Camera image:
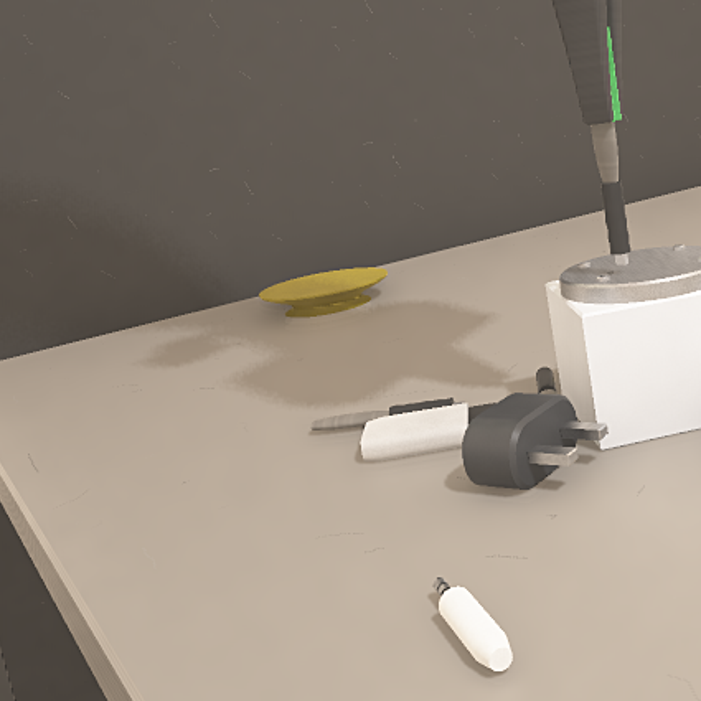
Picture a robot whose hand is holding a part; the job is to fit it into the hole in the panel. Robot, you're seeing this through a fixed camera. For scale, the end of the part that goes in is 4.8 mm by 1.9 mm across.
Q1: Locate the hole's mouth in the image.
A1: (611, 272)
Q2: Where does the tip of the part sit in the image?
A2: (622, 264)
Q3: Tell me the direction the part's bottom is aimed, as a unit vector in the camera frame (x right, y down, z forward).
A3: [0.15, 0.95, 0.29]
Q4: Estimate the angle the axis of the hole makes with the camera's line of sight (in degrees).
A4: 78°
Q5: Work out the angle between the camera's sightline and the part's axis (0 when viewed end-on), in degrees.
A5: 74°
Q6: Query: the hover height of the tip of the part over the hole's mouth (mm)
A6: 3.9 mm
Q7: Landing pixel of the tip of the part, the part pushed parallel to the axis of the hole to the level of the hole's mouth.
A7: (623, 274)
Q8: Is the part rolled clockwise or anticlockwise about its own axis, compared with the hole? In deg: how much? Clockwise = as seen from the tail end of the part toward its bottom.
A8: Can't tell exactly from this view: somewhere between 9° anticlockwise and 70° anticlockwise. I'd look again from closer, or from another side.
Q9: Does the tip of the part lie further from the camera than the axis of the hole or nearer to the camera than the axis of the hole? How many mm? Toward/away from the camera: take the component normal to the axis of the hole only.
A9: Unclear from this view: probably between 12.0 mm nearer and 1.0 mm further. I'd look again from closer, or from another side.
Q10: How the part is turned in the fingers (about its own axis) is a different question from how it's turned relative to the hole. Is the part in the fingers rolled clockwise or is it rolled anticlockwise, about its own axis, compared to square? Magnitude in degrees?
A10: Unclear from this view: somewhere between 33° clockwise and 27° anticlockwise. A closer look or another angle would help.
